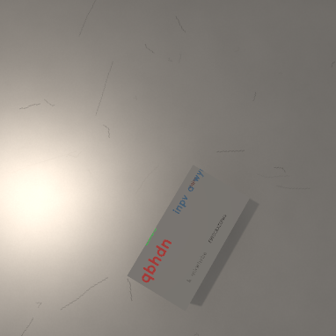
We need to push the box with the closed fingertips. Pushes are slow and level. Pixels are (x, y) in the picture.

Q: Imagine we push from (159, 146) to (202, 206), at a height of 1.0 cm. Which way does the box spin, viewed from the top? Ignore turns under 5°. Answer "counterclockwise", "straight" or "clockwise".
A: clockwise
